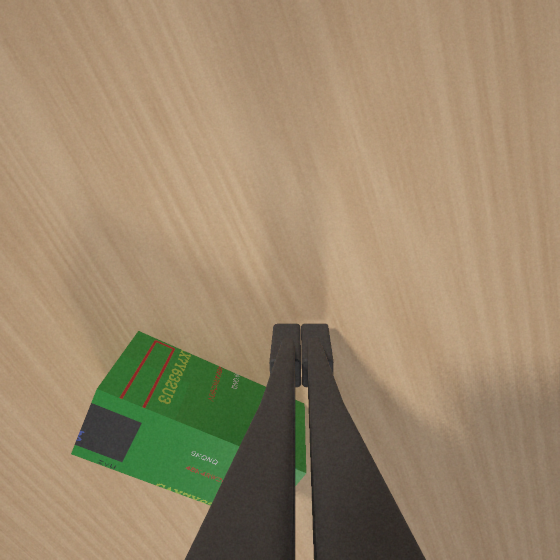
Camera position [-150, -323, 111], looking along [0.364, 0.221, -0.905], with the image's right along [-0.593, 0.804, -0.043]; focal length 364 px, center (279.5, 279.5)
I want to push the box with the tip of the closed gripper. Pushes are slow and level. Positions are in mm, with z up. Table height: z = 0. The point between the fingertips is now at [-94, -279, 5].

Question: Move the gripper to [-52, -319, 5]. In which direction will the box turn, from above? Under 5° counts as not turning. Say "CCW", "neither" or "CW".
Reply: CCW

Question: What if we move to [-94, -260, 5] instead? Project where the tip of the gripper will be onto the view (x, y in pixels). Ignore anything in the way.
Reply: [341, 362]

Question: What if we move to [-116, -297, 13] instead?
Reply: [296, 270]

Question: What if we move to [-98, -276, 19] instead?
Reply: [315, 356]
